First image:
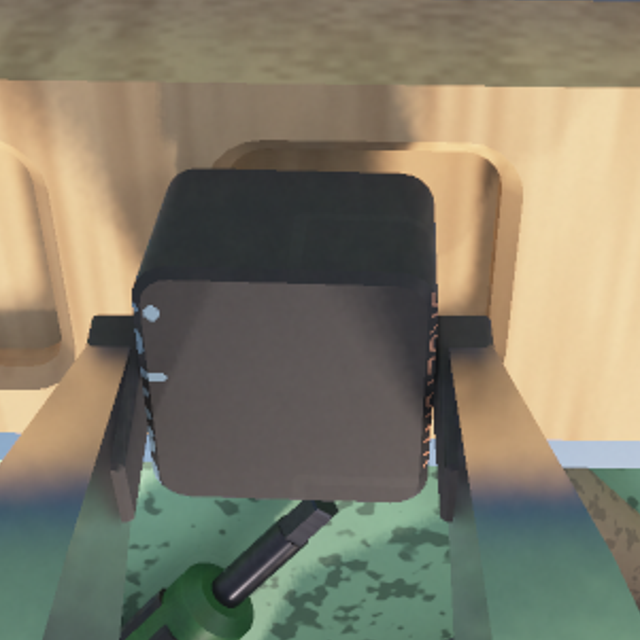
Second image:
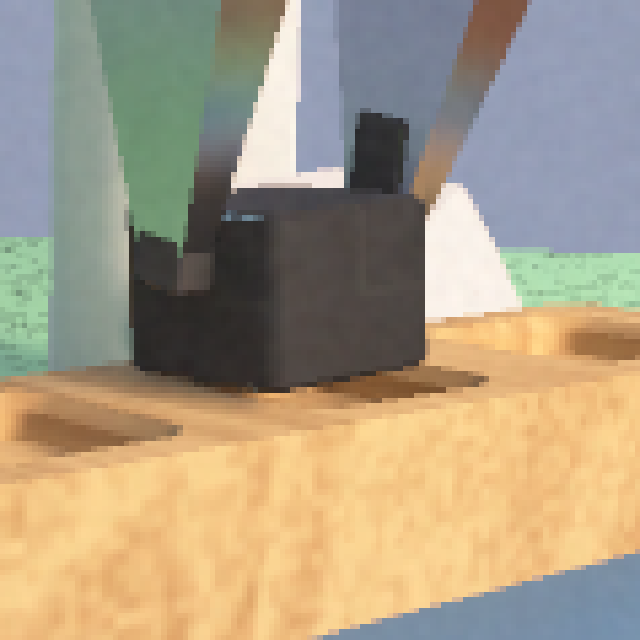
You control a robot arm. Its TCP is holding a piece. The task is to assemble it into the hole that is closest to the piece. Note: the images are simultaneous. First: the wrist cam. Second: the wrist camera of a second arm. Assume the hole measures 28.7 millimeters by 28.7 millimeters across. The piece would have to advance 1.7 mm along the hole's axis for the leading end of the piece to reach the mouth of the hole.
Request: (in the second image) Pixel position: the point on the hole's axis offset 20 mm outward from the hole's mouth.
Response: (323, 212)

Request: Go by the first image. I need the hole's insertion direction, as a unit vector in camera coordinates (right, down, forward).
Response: [0.01, -0.62, 0.78]

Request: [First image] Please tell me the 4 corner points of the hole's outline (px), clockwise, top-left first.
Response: (221, 157), (507, 161), (485, 383), (237, 379)

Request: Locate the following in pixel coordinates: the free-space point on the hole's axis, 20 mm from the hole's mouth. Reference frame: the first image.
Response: (361, 395)

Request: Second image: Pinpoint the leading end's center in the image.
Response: (279, 367)

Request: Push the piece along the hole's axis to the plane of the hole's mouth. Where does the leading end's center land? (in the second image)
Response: (278, 381)

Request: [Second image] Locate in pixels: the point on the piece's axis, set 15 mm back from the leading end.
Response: (276, 242)

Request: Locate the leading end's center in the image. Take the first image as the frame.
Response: (302, 281)

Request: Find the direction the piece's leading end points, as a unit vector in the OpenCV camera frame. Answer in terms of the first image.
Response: [0.03, -0.60, 0.80]

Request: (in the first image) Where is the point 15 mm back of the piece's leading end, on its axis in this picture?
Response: (291, 364)

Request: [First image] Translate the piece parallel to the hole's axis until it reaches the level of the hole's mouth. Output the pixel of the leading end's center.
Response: (303, 272)

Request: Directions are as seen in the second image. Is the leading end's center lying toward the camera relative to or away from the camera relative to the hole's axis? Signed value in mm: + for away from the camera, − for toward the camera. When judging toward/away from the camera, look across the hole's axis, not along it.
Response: -4

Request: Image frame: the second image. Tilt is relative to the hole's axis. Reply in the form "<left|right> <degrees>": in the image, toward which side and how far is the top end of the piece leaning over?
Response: left 2

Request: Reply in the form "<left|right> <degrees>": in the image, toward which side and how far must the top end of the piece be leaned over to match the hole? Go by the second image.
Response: right 2

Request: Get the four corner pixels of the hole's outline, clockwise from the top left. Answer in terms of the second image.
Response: (154, 372), (324, 348), (487, 379), (317, 408)

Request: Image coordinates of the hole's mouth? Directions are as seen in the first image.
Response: (362, 278)

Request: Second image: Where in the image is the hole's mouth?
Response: (320, 376)
